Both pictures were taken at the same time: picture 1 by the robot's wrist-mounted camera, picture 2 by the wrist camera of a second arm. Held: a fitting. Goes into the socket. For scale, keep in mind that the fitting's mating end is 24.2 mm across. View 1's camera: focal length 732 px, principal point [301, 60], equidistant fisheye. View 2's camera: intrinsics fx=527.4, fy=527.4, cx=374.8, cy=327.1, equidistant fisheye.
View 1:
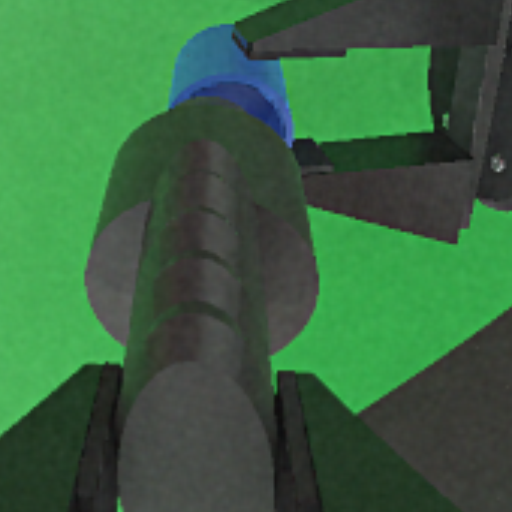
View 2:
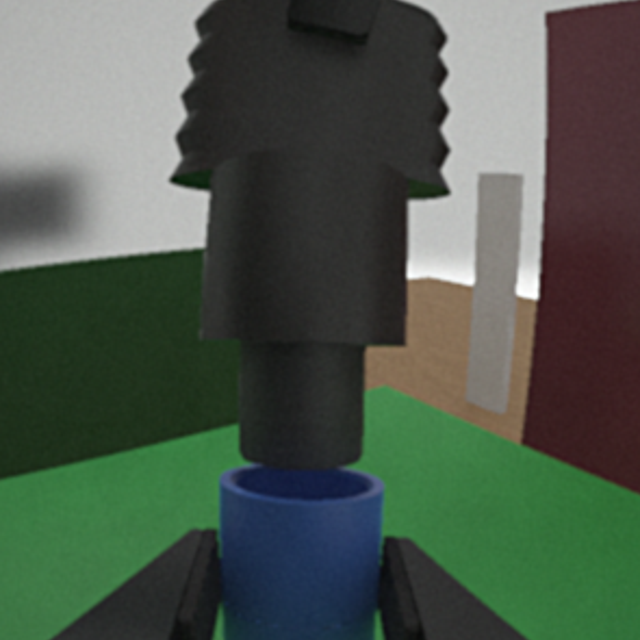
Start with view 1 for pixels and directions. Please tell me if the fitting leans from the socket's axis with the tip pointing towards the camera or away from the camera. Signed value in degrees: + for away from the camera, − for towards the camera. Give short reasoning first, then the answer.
If it were straight, the fitting would be seen about 27° from end-on
It's seen about 28° from end-on
Its rear end leans 28 - 27 = 1° away from the camera, so its tip points towards the camera
Final answer: -1
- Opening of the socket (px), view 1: [228, 134]
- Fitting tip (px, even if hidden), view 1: [208, 141]
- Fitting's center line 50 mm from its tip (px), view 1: [202, 278]
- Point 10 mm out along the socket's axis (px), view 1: [229, 153]
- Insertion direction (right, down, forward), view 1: [-0.10, -0.35, 0.93]
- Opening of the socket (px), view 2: [302, 480]
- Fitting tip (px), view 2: [300, 457]
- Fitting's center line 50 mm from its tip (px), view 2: [309, 201]
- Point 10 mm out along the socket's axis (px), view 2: [304, 427]
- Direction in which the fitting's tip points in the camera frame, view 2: [-0.03, 1.00, -0.05]
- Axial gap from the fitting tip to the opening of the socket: 3.5 mm
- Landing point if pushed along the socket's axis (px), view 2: [300, 474]
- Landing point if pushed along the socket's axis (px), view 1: [208, 134]
